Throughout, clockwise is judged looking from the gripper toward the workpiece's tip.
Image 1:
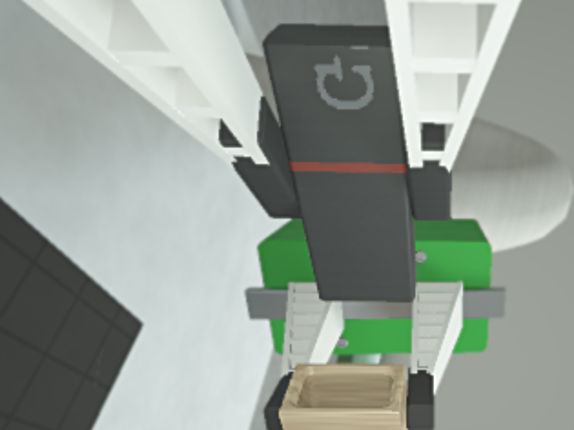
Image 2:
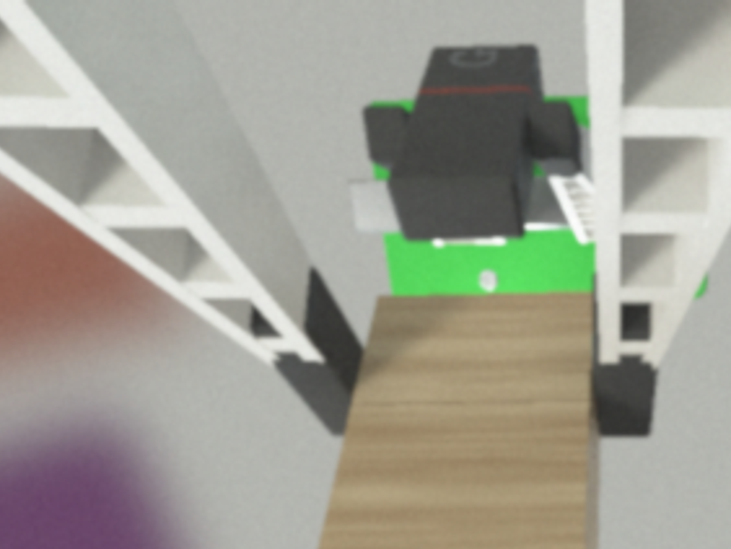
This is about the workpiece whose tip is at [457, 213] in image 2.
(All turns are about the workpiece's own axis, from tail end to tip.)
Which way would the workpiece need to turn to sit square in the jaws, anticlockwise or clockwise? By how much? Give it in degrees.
0 degrees
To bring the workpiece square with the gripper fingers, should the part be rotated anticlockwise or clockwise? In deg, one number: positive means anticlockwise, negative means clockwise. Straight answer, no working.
0
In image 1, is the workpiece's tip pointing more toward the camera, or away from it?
away
